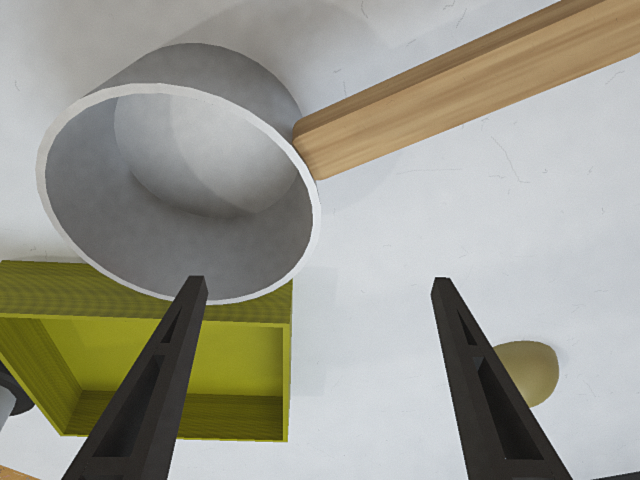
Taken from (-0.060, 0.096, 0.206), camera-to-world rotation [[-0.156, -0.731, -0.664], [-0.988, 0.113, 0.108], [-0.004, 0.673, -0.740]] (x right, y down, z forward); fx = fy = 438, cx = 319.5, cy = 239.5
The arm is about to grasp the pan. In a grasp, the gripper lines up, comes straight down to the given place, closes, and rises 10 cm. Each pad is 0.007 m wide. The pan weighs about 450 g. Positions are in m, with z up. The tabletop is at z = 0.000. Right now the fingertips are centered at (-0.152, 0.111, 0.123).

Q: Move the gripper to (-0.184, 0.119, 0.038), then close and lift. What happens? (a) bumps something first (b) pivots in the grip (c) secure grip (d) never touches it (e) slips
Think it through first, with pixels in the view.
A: Open fingertips: (245, 197) and (379, 198)
Their height above the table: 0.038 m
Way in: clear.
The fingers overlap it by 0.023 m from their tips.
Width at the pads: 0.006 m
Once gripped, the pads press on it about 5° from head-on.
Weight: about 450 g
Center of mass: (217, 163), 0.048 m horizontally from the middle of where it's gripped
The pads can hold that.
Answer: c

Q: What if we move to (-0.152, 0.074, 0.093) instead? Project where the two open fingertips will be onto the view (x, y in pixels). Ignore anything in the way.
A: (333, 204) and (531, 205)

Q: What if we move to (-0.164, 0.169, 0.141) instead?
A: (12, 380) and (236, 381)

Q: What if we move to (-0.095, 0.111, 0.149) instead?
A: (47, 162) and (470, 165)

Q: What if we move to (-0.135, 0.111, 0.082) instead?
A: (213, 154) and (409, 155)
